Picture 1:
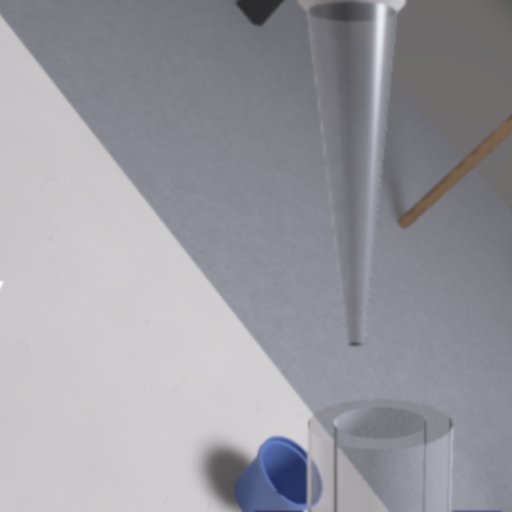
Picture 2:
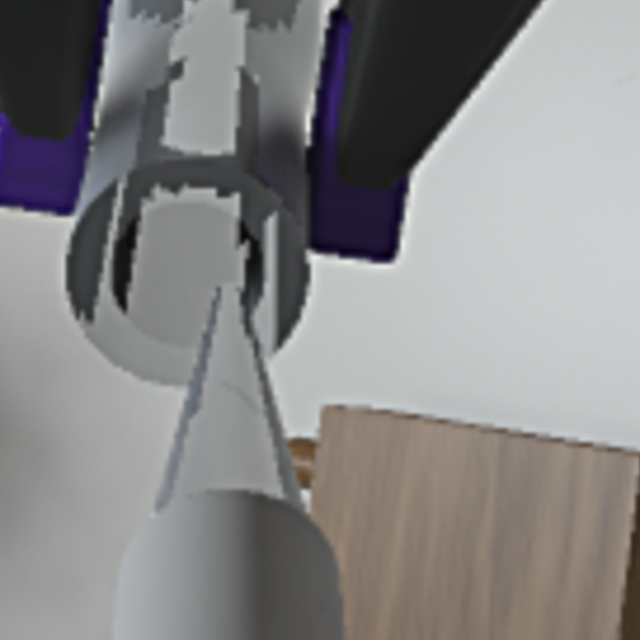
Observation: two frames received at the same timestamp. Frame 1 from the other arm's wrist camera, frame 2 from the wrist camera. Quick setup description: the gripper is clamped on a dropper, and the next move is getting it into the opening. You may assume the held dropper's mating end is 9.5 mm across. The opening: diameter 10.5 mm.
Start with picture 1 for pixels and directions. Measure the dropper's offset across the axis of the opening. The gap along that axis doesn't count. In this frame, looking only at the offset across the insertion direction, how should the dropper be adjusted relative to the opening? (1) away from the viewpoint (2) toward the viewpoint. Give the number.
1
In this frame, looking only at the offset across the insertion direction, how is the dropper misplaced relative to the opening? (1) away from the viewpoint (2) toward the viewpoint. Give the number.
2
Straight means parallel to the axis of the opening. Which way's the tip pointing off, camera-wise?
Toward the camera.
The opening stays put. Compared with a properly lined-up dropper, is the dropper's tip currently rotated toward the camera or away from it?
The tip is rotated 2.6° toward the camera.
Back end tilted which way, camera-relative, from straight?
Away from the camera.
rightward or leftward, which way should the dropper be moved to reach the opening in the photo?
rightward
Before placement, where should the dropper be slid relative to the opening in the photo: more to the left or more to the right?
It should be slid more to the right.
